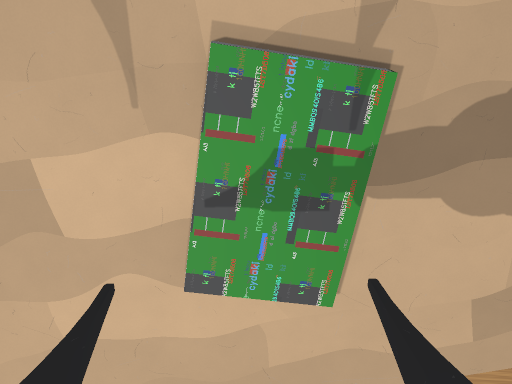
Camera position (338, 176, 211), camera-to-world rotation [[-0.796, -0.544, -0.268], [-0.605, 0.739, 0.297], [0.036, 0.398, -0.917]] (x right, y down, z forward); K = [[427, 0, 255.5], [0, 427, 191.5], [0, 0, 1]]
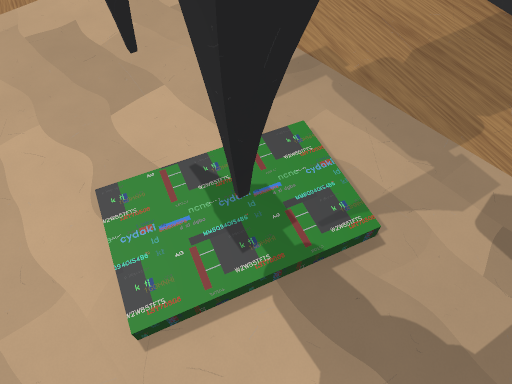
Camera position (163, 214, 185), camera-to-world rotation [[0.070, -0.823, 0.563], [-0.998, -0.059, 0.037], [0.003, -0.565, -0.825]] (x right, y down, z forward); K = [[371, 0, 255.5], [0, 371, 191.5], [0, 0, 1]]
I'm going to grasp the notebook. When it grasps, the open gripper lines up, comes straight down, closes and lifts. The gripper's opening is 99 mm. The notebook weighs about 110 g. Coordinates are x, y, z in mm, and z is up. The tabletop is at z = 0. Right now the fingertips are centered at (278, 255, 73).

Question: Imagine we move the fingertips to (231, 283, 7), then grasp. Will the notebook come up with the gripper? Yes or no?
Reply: No

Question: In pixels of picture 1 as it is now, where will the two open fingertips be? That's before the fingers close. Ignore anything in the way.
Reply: (193, 290) and (364, 287)

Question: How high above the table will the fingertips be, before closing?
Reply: 7 mm

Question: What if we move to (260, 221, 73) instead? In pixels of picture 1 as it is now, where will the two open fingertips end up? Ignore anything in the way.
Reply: (203, 250) and (463, 246)

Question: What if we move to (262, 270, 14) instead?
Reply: (158, 254) and (342, 251)

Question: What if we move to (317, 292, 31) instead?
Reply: (26, 246) and (234, 243)

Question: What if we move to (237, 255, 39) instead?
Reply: (207, 286) and (409, 282)
